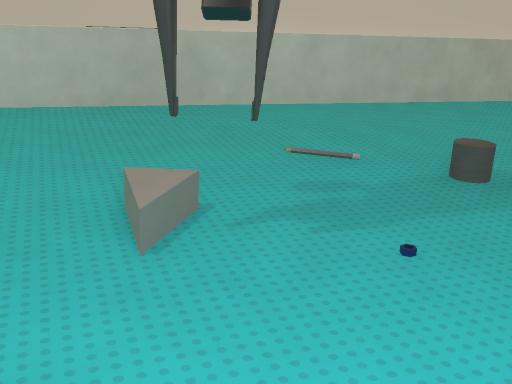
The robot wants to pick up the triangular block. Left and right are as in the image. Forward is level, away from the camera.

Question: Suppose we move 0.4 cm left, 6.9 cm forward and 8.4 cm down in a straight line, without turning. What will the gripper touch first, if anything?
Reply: The triangular block
